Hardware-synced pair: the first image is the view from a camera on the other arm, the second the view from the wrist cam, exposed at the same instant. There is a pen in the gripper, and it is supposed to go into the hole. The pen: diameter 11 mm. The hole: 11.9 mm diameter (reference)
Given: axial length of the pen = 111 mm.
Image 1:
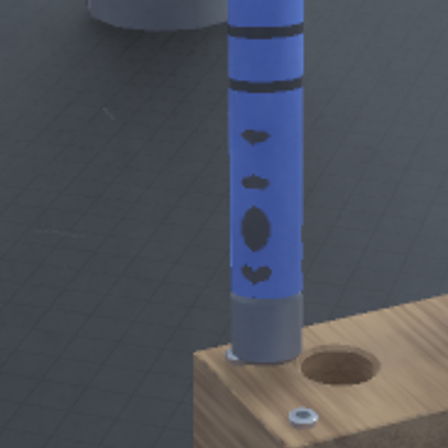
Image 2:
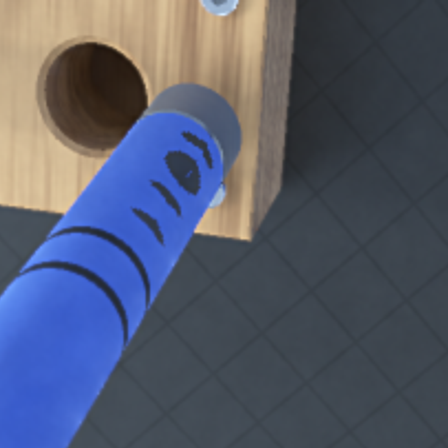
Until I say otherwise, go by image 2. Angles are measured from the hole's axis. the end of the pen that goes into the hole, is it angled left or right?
right
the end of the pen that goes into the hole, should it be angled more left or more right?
left
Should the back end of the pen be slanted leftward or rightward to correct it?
It should be slanted rightward.
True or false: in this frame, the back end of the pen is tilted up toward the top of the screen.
False
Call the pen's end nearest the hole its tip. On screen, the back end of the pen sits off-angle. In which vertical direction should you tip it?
Up
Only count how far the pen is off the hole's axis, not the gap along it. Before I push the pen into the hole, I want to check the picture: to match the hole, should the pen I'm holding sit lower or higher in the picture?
higher
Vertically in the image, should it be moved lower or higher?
Higher
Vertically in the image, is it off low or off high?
Low
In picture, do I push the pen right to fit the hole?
No
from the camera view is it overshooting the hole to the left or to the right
to the right
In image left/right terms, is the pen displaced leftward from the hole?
No
